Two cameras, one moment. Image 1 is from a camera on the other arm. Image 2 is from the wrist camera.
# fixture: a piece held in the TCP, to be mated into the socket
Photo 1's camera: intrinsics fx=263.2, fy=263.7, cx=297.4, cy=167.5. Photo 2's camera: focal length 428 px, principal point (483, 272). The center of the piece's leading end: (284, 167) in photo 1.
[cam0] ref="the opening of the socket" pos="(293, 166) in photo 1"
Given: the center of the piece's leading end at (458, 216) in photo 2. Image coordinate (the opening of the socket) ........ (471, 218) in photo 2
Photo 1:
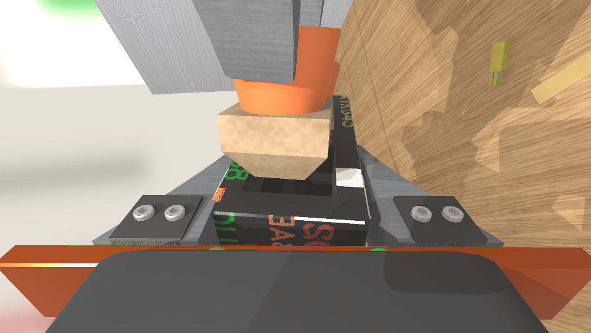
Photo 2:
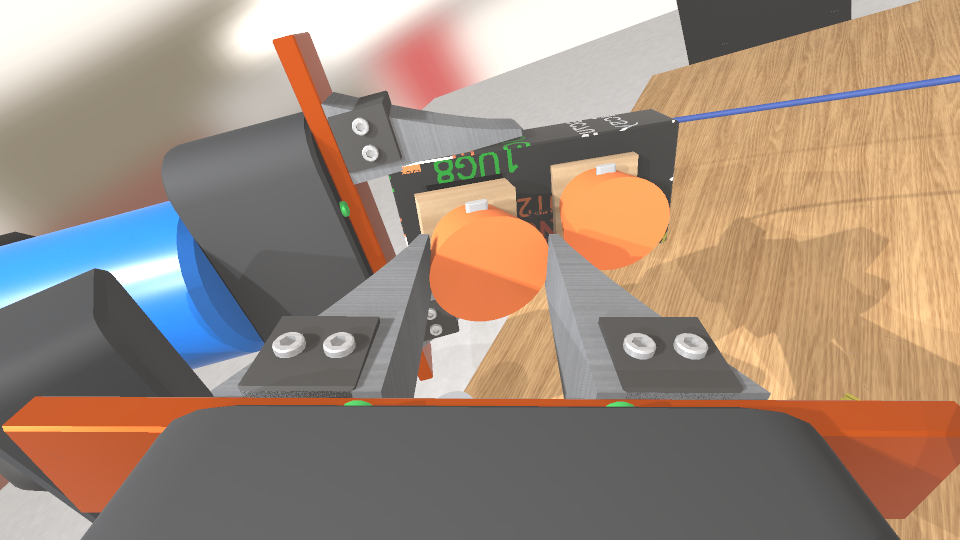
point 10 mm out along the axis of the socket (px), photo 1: (293, 140)
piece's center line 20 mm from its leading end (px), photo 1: (282, 104)
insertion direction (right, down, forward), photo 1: [0.00, 0.82, 0.58]
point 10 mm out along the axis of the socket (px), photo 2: (473, 231)
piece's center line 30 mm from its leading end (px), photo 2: (482, 256)
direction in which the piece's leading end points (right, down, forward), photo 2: [-0.27, -0.48, 0.84]
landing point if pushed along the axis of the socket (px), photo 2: (457, 213)
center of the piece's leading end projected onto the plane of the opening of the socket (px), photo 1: (284, 173)

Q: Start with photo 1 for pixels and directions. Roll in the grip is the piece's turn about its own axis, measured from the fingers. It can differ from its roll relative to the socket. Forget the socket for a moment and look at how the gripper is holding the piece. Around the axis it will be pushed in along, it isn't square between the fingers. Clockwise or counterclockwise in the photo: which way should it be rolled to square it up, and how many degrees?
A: clockwise, 5 degrees

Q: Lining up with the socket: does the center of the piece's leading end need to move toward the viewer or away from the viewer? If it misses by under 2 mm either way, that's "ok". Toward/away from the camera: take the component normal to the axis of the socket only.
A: away

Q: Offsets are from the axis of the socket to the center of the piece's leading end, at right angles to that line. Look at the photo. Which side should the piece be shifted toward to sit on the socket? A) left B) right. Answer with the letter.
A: B

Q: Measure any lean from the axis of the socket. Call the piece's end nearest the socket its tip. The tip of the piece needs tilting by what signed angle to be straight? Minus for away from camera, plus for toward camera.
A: -10°

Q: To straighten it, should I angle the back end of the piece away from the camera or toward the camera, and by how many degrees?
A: Toward the camera, 10 degrees

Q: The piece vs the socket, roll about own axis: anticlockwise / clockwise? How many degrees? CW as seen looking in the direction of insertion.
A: clockwise, 3 degrees

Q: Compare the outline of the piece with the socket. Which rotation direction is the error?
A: Clockwise

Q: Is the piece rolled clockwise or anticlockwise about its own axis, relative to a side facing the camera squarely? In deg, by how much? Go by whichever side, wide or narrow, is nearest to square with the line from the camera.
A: clockwise, 11 degrees

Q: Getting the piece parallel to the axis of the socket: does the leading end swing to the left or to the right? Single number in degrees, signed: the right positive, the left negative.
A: 1
